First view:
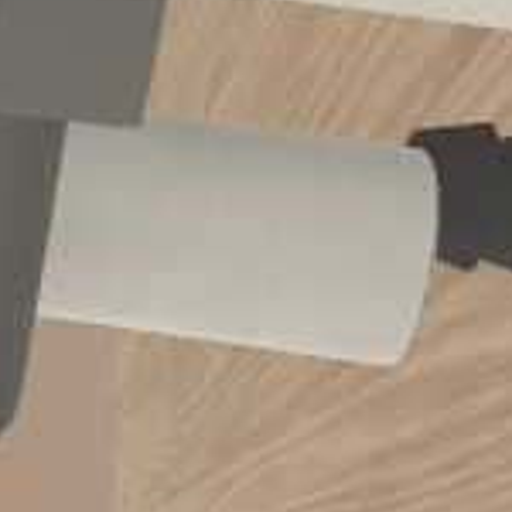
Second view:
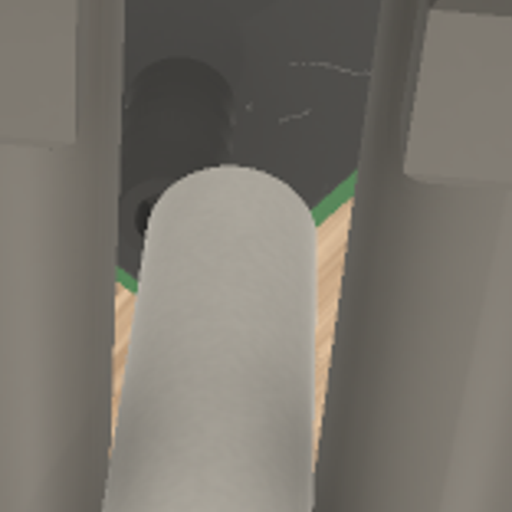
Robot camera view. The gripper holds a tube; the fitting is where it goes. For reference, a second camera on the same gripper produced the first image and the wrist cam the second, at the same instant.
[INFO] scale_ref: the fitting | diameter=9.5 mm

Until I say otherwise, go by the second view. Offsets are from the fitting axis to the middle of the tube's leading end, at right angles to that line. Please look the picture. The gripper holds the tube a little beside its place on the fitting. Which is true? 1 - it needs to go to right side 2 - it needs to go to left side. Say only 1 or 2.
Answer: 2

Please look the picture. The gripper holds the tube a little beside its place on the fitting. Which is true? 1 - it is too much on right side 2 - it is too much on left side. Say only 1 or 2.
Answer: 1

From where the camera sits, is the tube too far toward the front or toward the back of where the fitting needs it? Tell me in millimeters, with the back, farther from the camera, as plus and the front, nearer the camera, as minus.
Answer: +0.9 mm

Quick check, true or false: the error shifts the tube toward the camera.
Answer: False
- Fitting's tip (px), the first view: (408, 187)
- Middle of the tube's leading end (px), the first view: (408, 258)
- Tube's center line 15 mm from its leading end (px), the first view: (164, 223)
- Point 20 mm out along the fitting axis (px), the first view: (94, 143)
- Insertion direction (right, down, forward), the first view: [0.99, 0.14, -0.04]
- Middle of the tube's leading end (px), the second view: (232, 239)
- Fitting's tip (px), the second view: (164, 220)
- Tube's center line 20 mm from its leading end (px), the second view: (218, 396)
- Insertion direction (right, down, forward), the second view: [0.04, -0.67, 0.74]
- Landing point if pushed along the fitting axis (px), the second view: (232, 238)
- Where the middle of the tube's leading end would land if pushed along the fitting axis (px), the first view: (411, 258)
